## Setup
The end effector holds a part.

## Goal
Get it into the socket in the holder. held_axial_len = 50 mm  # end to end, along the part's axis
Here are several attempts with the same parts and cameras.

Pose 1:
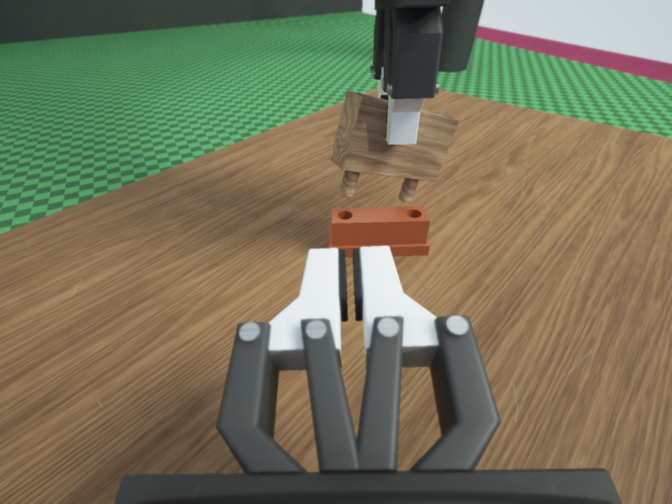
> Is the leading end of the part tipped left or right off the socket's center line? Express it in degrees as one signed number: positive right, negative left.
-13.1

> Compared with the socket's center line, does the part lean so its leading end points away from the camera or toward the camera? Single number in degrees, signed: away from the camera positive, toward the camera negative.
-14.5

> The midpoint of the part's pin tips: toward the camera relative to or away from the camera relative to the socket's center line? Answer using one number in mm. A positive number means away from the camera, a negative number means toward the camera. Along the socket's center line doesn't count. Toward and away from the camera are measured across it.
1.8

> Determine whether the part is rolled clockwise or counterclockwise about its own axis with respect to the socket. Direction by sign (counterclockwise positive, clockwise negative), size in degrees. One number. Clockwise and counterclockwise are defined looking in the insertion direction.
22.1
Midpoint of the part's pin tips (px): x=376, y=197
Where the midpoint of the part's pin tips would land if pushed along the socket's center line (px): x=375, y=212
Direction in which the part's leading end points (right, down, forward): [-0.24, 0.86, 0.45]

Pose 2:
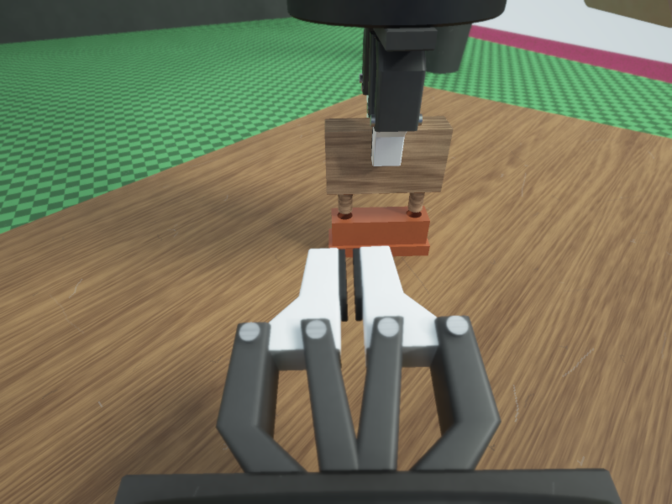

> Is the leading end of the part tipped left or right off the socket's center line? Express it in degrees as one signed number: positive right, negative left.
0.0

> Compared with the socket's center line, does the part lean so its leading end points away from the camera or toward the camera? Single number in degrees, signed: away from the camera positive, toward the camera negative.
0.0

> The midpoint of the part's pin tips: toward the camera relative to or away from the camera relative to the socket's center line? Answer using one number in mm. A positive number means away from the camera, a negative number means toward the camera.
0.0

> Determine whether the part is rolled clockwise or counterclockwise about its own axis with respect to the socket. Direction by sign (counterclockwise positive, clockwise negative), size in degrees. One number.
0.0
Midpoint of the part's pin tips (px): x=379, y=210
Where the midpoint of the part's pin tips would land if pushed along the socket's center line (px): x=379, y=214
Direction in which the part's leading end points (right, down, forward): [0.02, 0.77, 0.64]
